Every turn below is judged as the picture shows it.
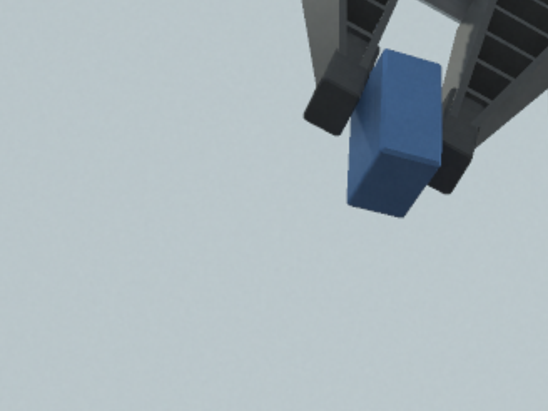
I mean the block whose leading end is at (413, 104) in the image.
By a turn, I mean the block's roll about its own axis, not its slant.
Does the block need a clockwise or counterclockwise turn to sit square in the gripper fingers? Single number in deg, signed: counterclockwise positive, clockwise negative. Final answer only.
-17
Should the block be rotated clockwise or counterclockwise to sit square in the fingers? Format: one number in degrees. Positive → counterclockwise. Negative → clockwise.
-17
